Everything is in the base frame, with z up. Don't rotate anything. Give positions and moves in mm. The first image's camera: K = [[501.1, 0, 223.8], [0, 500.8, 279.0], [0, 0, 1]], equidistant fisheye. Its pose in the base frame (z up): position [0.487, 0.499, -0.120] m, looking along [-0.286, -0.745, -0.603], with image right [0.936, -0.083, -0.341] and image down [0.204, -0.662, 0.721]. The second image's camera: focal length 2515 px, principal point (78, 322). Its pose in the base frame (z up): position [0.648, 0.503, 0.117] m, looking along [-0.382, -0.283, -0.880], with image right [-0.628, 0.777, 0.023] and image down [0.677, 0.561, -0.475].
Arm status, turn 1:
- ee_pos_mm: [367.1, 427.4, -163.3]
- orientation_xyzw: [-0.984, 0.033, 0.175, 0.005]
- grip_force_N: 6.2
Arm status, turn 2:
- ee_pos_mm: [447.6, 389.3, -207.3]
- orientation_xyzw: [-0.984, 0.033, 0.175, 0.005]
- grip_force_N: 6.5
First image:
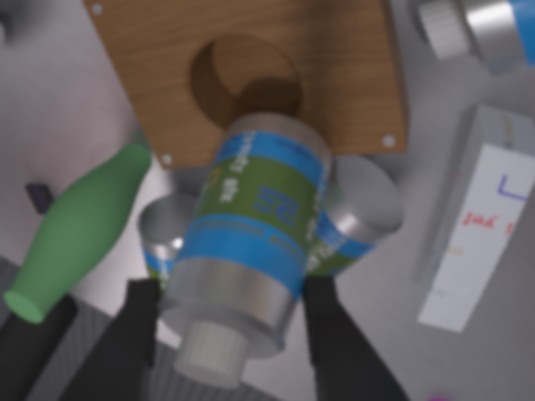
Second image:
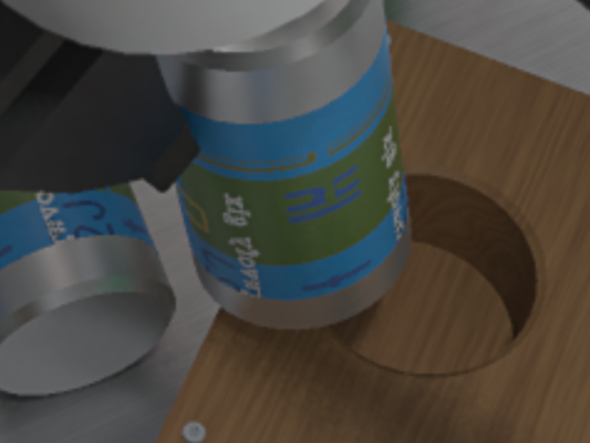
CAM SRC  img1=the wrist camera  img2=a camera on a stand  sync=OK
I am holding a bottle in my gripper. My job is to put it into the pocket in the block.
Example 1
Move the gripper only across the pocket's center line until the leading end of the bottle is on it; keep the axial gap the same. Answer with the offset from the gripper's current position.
[-15.2, 16.5, 0.0]
